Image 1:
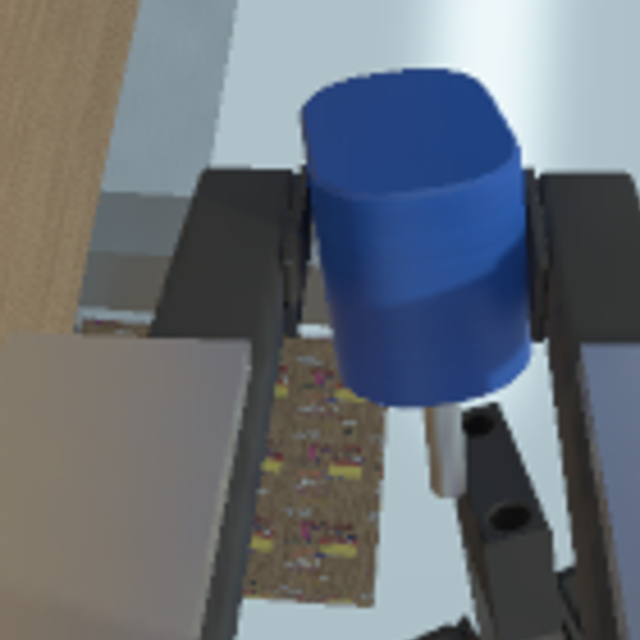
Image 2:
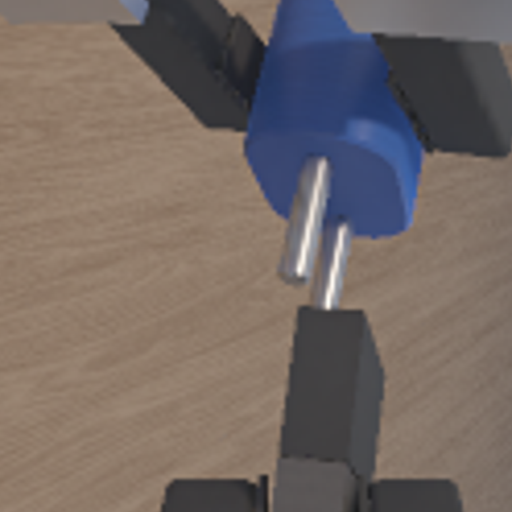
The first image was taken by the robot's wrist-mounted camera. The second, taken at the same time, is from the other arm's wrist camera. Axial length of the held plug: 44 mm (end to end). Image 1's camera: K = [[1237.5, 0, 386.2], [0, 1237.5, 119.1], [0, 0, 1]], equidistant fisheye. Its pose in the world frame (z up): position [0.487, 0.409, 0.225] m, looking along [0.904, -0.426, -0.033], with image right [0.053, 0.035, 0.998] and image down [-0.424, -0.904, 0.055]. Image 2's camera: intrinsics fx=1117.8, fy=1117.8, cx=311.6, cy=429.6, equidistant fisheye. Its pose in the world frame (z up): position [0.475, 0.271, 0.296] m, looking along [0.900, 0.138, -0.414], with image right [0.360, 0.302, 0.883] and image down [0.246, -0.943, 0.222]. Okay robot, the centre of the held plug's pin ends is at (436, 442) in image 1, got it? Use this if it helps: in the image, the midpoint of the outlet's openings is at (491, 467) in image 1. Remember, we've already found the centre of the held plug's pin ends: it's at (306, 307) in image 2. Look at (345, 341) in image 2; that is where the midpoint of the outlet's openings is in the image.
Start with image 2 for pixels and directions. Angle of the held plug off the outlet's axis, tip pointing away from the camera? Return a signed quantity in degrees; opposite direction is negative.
0.3
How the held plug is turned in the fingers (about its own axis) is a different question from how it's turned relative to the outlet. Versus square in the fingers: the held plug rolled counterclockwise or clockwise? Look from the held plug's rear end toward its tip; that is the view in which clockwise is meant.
counterclockwise
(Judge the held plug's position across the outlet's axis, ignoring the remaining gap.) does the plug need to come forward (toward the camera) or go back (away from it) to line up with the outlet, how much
forward, 3 mm
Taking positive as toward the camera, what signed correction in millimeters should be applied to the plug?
+3 mm
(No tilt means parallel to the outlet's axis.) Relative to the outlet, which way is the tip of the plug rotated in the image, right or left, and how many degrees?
Left, 3.6 degrees
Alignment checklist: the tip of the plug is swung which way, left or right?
left
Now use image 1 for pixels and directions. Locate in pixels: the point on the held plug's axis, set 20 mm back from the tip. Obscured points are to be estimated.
(423, 310)
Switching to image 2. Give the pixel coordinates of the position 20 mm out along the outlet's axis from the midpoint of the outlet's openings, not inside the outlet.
(361, 205)
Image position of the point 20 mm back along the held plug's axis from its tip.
(332, 177)
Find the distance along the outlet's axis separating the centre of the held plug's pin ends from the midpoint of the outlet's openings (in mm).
5 mm
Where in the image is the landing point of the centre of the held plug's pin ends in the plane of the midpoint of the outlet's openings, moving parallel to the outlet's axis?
(301, 341)
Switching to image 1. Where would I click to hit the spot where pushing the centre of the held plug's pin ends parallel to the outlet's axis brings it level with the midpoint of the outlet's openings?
(441, 471)
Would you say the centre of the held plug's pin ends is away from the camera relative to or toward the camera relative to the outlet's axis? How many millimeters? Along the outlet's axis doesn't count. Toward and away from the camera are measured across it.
away, 1 mm
